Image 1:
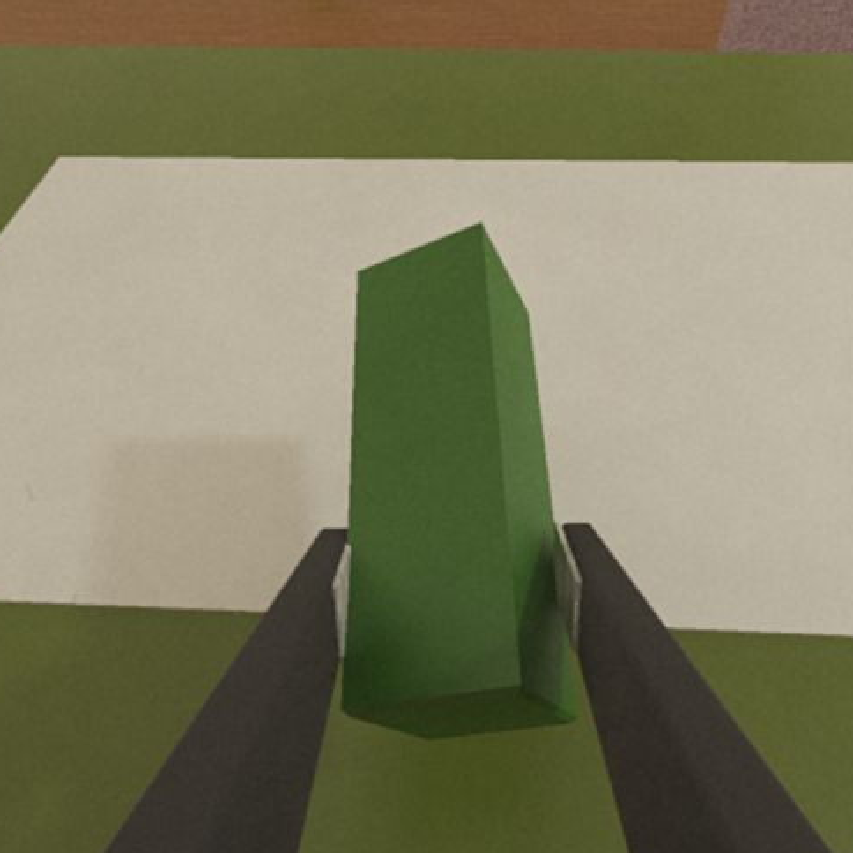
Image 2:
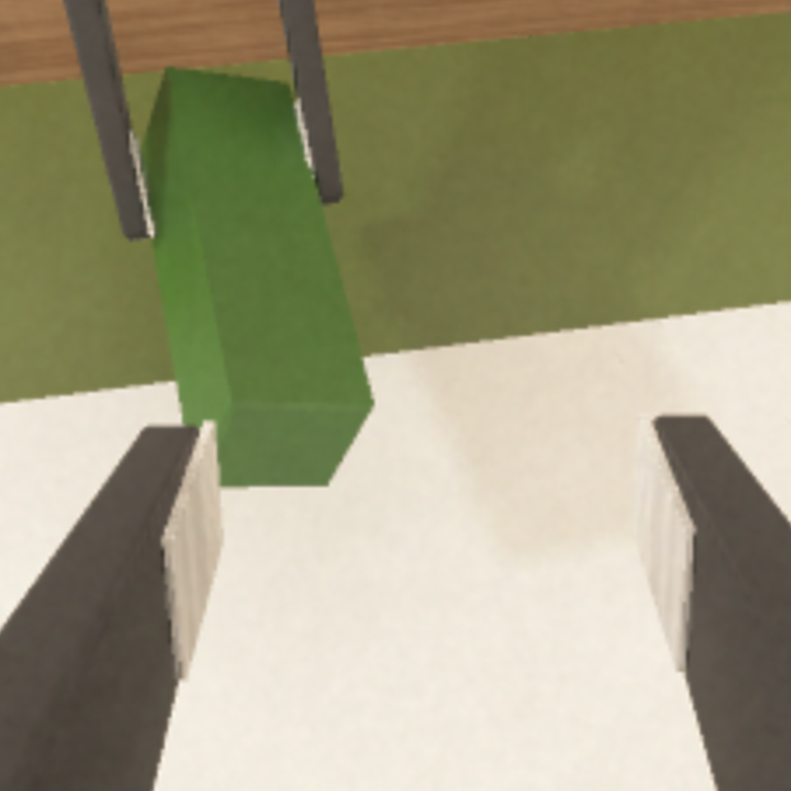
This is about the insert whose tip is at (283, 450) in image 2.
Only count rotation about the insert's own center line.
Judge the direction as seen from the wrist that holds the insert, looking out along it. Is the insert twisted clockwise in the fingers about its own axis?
No

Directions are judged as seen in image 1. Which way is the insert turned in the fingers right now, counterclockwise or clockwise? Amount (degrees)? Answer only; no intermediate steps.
24.0° counterclockwise

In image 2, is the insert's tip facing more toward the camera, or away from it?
Toward
